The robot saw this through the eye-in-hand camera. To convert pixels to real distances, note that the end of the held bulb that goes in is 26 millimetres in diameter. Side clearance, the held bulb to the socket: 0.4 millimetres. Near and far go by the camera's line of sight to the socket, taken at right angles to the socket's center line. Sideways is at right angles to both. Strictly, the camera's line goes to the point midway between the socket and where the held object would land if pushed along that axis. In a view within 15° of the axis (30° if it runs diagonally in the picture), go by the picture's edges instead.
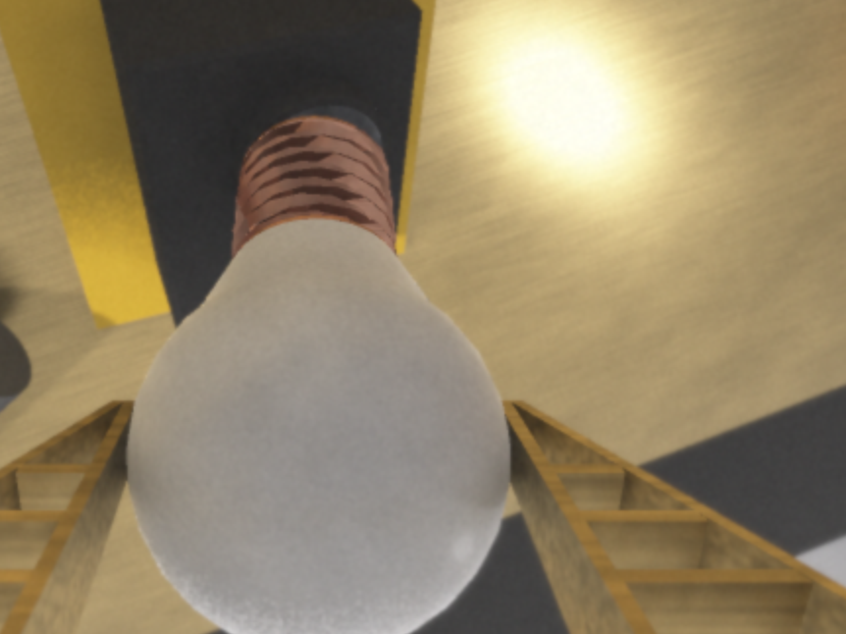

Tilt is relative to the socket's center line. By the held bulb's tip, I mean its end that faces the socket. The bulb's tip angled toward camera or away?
away

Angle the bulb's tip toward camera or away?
toward

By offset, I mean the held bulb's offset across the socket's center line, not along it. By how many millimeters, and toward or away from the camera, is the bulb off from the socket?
8 mm toward the camera.

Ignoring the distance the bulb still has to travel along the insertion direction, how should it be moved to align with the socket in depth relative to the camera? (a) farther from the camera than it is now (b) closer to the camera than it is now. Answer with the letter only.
a

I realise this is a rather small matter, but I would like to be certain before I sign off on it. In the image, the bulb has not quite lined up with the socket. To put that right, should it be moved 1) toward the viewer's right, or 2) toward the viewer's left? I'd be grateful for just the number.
1

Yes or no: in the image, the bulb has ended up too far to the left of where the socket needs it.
Yes

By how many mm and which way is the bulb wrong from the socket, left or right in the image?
1 mm left

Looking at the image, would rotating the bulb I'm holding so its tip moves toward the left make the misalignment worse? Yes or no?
No

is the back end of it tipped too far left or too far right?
left

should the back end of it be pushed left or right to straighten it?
right
